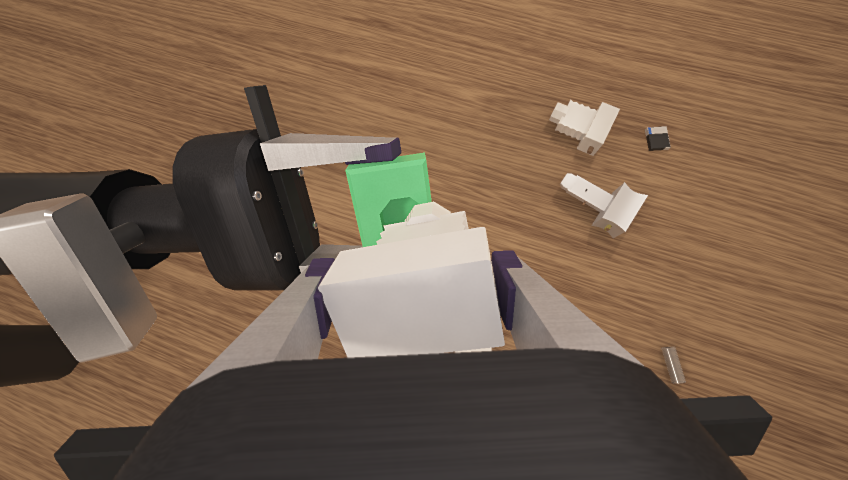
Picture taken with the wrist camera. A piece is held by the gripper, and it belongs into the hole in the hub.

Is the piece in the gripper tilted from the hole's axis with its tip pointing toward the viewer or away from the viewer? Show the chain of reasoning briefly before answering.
If it were straight, the piece would be seen about 22° from end-on
It's seen about 25° from end-on
Its back end leans 25 - 22 = 3° away from the viewer, so its tip points toward the viewer
Answer: toward
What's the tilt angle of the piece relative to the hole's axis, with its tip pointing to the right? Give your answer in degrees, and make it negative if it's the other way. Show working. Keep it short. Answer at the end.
Tip at x=429, y=223
50 mm back along its center line: x=418, y=284
If it were straight, that would be at x=438, y=279
The difference has a component of 20.1 px to the left
At about 2.98 px/mm, that's 20.1 / 2.98 = 6.7 mm
Its back end leans asin(6.7 / 50) = 8° that way, so its tip points to the right
Answer: 8
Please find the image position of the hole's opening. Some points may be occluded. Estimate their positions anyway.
x=403, y=219
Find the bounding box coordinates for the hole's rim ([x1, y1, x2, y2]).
[380, 197, 427, 241]
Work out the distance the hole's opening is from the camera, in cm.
17.6 cm
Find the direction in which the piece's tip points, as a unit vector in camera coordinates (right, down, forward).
[0.10, -0.45, 0.89]
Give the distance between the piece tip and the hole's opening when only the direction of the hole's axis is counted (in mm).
9.6
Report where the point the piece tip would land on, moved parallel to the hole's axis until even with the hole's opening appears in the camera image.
x=428, y=216
